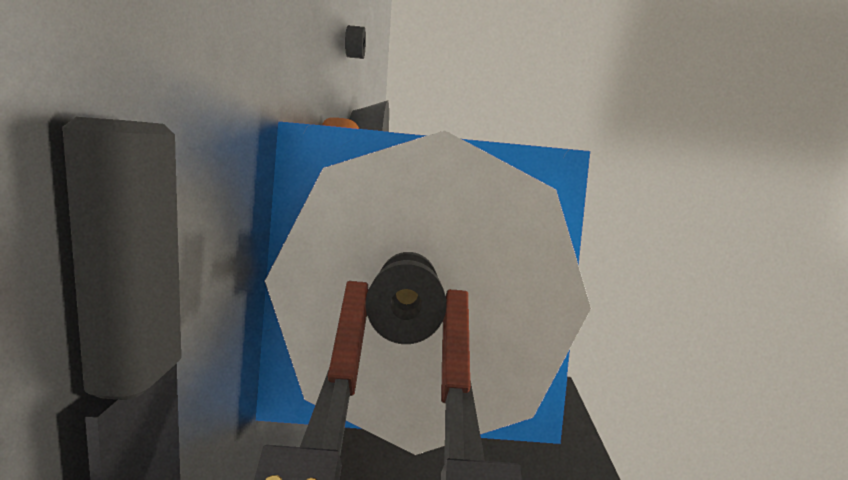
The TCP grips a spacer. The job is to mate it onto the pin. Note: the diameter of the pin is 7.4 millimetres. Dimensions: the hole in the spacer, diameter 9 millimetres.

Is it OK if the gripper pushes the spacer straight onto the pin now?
Yes. It's lined up and straight, so push it straight on.

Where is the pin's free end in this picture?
(407, 293)

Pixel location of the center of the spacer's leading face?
(406, 296)

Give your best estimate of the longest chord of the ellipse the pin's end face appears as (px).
22

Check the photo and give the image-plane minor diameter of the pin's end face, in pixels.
22

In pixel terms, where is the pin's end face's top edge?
(407, 282)

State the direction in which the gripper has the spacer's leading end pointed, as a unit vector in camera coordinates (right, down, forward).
[-0.03, -0.05, 1.00]

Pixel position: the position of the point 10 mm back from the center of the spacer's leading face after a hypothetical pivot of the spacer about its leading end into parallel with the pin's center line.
(406, 302)

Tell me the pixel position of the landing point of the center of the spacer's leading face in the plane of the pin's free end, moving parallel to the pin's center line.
(407, 293)
